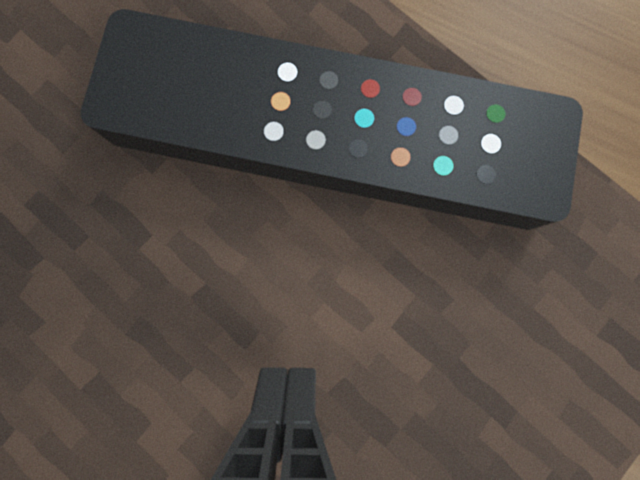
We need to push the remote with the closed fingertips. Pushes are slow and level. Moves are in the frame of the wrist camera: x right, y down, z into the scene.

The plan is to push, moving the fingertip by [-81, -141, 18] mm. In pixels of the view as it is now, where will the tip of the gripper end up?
[92, 21]

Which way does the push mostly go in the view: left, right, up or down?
up

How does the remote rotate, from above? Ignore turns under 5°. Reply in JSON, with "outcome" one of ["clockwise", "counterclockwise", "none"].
{"outcome": "clockwise"}
